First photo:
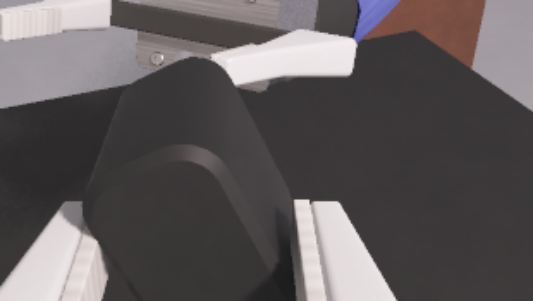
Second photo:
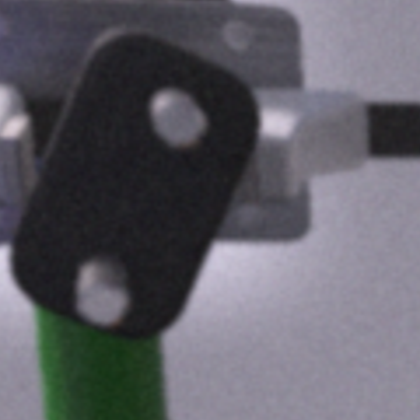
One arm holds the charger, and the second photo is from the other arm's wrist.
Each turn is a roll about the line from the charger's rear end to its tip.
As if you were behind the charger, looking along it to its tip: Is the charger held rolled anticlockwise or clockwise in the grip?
Anticlockwise

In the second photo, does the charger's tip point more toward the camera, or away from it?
Toward
